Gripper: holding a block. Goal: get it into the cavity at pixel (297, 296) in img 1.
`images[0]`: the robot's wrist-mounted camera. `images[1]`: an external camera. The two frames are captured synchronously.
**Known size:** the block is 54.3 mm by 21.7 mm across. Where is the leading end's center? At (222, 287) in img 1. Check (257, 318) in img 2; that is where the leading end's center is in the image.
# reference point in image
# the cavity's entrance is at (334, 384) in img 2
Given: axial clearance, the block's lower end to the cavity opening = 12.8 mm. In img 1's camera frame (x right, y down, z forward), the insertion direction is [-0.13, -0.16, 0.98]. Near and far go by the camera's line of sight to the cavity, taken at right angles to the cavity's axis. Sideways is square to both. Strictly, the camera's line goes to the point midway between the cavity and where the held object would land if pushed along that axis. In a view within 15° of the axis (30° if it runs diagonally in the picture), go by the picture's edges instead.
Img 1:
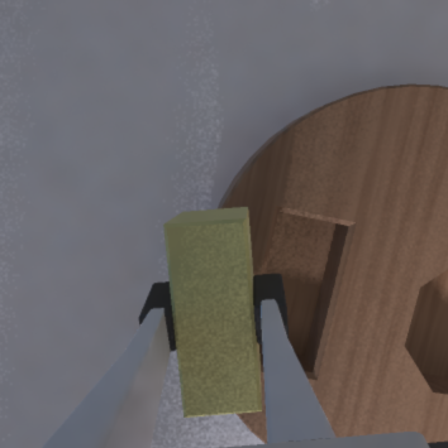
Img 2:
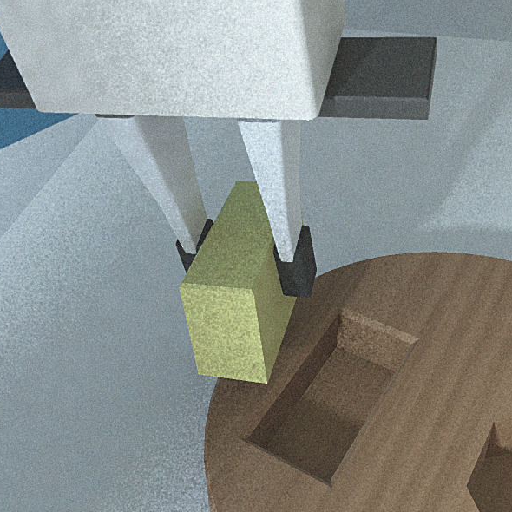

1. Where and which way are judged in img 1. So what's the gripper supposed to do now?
Swing the block's rear end 5° right and 3° farther from the camera, pivoting on its leading end. Roll it 17° clockwise, as seen from its rear end. Move the block 23.7 mm right and 17.9 mm farther from the camera. Then guide it straight in.
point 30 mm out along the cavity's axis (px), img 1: (315, 323)
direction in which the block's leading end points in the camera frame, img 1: [-0.03, -0.14, 0.99]
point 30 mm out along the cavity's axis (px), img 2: (337, 318)
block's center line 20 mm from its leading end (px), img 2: (250, 271)
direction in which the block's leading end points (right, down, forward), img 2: [0.11, 0.84, 0.54]
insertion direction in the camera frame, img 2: [0.03, 0.81, 0.58]
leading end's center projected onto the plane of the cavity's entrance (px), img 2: (258, 345)
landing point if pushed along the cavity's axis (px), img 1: (221, 277)
